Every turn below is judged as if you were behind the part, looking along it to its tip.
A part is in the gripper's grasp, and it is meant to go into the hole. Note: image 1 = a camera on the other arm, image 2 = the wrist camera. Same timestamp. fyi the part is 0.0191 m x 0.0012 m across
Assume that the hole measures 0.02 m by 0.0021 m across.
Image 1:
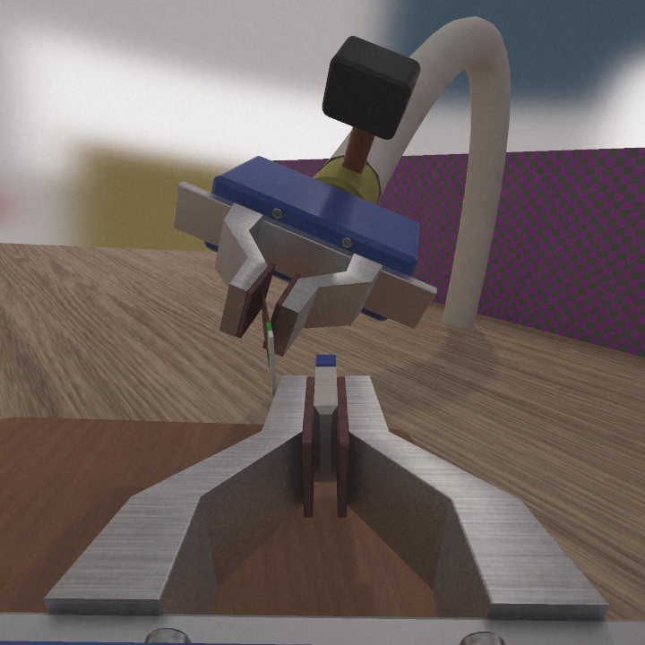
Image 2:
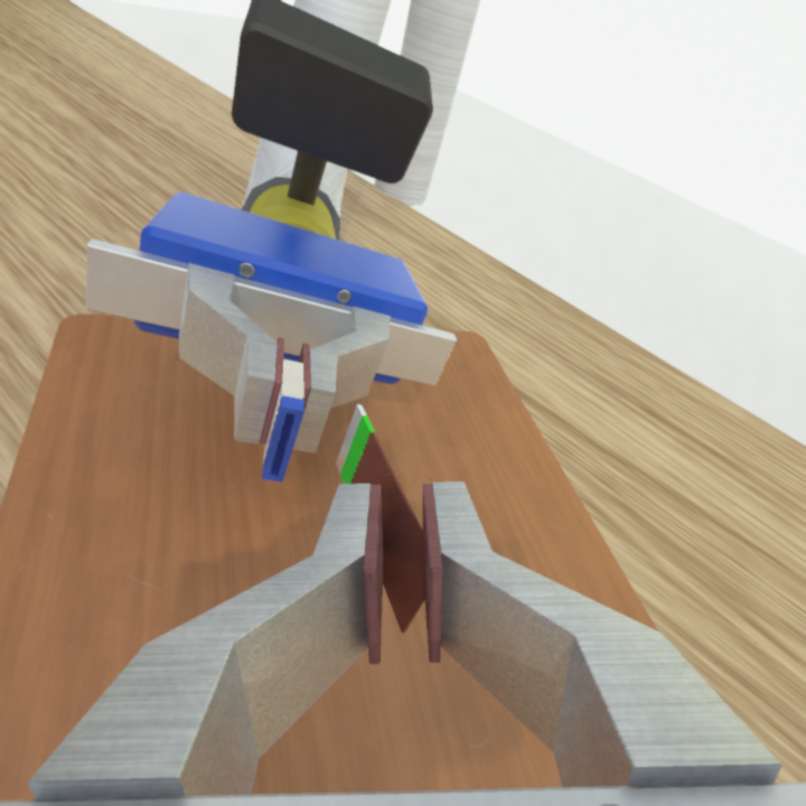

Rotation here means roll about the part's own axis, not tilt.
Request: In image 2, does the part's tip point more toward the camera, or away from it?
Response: away

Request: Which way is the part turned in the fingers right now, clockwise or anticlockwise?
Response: clockwise

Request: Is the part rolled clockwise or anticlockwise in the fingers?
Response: clockwise
